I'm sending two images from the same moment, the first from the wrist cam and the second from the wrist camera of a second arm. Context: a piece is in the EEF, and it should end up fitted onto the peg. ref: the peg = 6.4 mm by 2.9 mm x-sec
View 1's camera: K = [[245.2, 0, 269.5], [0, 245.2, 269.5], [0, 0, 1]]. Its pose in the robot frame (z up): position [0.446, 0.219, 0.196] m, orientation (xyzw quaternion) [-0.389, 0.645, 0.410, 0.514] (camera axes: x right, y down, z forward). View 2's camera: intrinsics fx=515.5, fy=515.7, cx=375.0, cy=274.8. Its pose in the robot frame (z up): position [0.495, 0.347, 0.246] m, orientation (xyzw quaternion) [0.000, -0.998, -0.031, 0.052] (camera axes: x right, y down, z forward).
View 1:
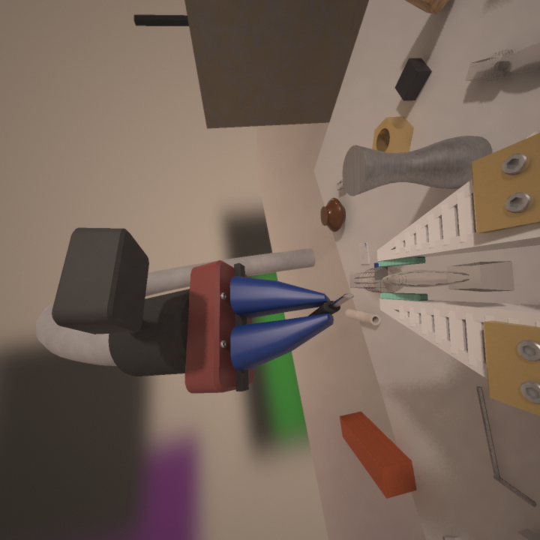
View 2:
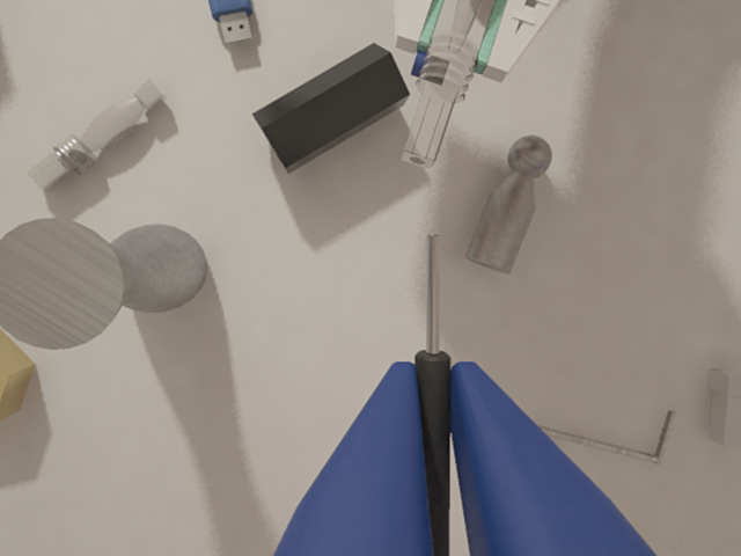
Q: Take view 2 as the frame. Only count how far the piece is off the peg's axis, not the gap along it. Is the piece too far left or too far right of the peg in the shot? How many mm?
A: Left, 3 mm
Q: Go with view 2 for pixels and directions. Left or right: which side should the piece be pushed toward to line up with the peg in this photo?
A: right
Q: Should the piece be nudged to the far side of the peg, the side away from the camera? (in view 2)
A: Yes
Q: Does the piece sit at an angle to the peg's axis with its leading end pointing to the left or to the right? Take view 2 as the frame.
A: Left
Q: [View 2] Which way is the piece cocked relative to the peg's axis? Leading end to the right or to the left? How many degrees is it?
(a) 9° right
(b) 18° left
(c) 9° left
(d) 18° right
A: b
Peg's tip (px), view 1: [348, 295]
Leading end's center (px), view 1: [359, 280]
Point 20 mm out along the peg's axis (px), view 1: [366, 284]
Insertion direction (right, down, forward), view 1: [-0.11, 0.36, 0.92]
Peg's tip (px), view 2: [433, 234]
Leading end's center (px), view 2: [417, 160]
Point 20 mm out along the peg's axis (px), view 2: [433, 140]
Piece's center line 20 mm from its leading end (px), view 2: [447, 69]
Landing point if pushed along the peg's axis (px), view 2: [417, 234]
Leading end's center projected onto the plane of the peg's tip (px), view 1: [346, 289]
